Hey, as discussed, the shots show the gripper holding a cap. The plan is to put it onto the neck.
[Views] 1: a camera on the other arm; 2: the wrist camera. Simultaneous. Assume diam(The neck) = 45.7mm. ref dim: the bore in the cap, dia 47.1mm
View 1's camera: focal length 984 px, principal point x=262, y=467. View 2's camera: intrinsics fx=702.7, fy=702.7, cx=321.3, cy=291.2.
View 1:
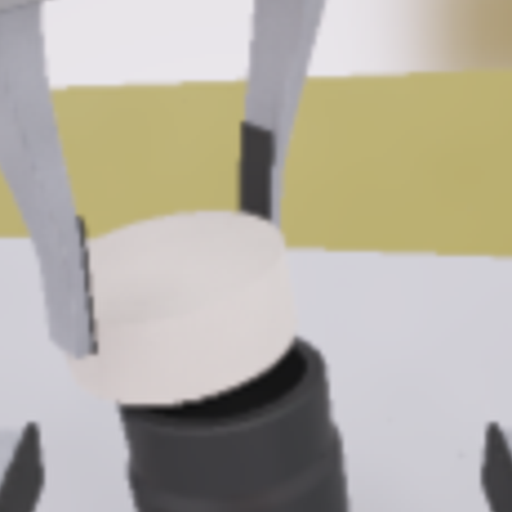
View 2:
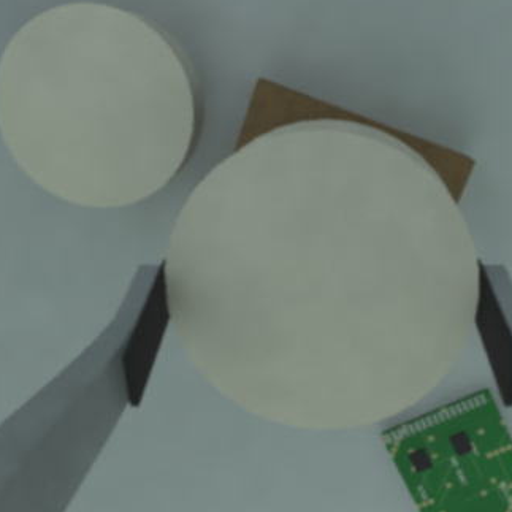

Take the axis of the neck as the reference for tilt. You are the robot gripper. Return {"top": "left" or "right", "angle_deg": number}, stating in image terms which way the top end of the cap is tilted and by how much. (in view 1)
{"top": "left", "angle_deg": 2.5}

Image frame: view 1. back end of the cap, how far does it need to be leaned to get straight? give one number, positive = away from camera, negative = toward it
+3.0°

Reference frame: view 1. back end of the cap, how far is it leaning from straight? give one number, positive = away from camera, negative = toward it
-3.0°

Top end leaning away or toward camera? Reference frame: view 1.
toward

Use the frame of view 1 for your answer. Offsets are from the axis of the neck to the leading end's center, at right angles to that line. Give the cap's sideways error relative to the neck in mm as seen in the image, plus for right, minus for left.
-6.4 mm

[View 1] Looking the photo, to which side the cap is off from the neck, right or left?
Left

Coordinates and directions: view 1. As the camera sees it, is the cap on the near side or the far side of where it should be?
the far side

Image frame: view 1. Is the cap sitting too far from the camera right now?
Yes

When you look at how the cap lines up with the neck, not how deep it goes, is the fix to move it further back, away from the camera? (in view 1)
No
